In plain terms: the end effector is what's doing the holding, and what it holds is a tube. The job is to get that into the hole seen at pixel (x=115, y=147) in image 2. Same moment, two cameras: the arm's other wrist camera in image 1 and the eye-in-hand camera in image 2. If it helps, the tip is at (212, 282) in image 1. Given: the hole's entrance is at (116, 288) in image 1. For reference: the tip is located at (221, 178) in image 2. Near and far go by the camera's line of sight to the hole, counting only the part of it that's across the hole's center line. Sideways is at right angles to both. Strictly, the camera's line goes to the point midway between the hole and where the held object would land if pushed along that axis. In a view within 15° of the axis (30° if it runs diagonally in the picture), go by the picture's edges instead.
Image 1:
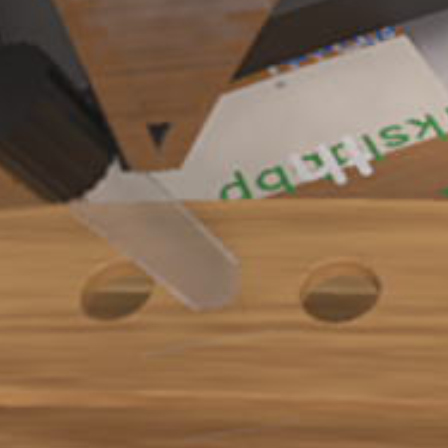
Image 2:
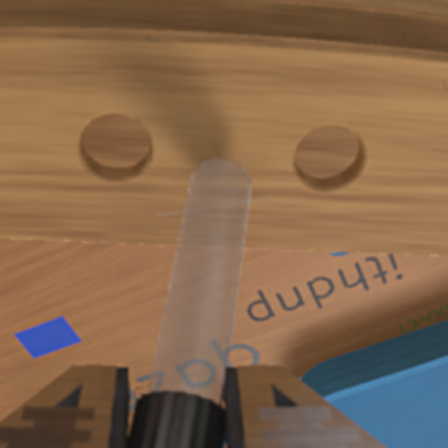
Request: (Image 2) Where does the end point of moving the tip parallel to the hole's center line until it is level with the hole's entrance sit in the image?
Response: (220, 165)
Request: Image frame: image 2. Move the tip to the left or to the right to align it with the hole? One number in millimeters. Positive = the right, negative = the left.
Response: -14.6
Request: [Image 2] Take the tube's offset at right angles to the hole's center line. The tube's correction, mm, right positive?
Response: -14.6 mm
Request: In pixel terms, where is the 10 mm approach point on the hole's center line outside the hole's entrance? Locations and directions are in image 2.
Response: (109, 184)
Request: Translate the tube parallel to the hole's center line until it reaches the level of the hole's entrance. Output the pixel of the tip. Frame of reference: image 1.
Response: (218, 300)
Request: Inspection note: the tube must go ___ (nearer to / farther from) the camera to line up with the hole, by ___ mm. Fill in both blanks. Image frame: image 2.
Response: Nearer to, 2.4 mm
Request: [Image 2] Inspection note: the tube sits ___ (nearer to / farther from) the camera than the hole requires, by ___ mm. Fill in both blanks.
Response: Farther from, 2.4 mm
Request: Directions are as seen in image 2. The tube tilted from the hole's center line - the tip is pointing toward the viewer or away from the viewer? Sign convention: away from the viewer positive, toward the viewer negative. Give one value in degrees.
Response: -18
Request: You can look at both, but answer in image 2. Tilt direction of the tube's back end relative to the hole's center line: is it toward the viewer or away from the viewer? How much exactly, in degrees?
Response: away, 18°
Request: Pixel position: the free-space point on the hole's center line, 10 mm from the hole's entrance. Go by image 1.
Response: (93, 238)
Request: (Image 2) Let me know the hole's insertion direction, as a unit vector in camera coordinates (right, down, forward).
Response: [0.00, -0.54, 0.84]
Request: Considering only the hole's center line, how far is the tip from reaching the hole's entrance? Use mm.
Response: 3.6 mm
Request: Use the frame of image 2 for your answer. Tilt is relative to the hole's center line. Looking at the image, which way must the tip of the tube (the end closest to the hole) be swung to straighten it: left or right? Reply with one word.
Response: left
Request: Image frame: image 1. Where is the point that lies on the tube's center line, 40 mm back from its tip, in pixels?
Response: (42, 129)
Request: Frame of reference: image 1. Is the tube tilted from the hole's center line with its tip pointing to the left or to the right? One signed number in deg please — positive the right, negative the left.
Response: 16
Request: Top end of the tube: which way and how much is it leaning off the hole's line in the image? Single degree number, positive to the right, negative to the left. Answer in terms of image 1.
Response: -16°
